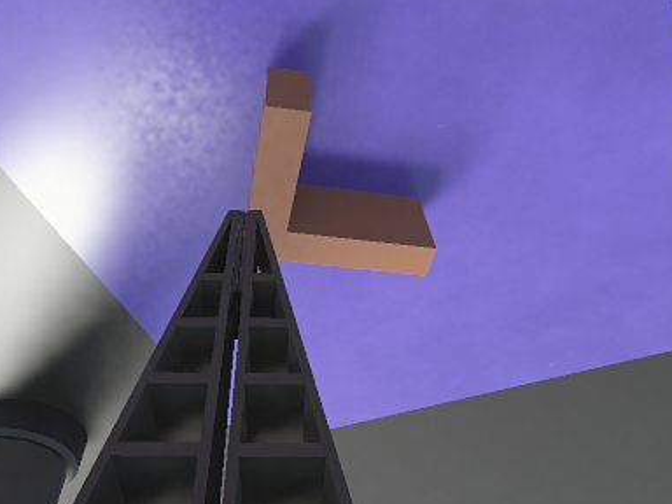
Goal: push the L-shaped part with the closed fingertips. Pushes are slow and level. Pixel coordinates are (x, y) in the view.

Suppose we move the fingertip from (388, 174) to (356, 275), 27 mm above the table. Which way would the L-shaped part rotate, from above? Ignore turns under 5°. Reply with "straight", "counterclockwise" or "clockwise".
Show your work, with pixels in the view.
In the view, it goes mostly down.
The center of mass is at (311, 194). Projected to the push's height, it's at (312, 209).
The push's line passes right of the center of mass.
Pushing down, right of the center of mass, turns it clockwise.
Answer: clockwise
